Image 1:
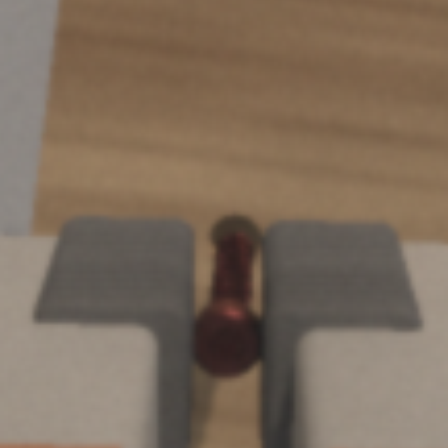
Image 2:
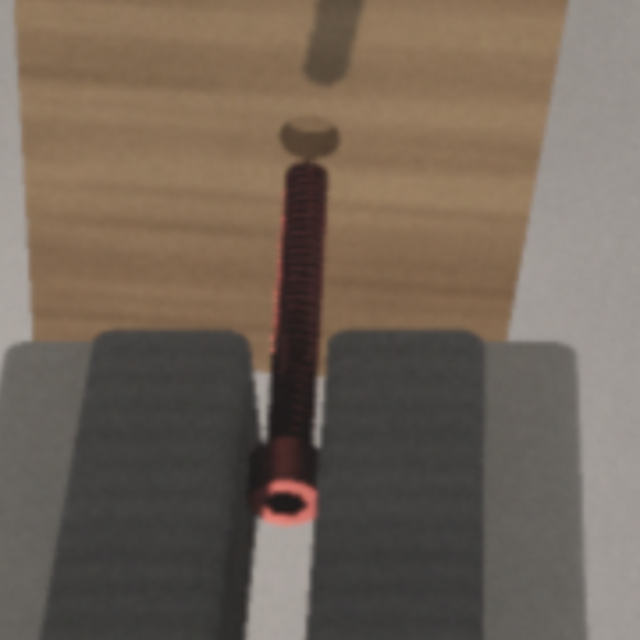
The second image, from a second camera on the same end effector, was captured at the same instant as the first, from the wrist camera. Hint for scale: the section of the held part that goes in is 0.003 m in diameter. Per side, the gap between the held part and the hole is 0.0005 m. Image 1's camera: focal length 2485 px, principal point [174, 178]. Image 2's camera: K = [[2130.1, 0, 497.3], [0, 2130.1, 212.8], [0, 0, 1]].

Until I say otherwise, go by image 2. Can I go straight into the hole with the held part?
Yes. It's lined up and straight, so slide it straight in.
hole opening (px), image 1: [235, 240]
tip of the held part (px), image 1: [234, 251]
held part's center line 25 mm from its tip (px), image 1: [227, 338]
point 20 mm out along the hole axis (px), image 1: [232, 305]
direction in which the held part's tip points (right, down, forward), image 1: [0.04, -0.20, 0.98]
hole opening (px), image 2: [309, 137]
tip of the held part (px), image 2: [307, 175]
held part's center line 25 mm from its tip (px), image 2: [287, 477]
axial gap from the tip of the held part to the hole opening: 3.6 mm
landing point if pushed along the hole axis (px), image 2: [309, 137]
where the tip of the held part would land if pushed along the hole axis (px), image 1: [235, 240]
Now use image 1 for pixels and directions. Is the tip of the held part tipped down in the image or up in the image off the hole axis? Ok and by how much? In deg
0°
